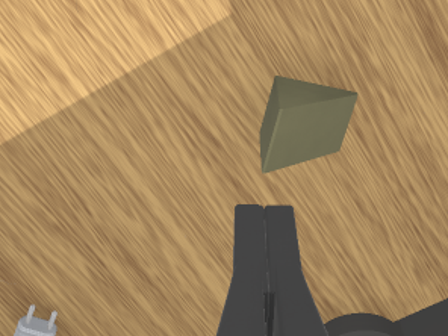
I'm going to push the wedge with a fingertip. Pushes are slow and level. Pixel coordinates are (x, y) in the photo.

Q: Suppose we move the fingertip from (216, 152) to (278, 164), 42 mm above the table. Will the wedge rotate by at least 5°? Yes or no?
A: Yes
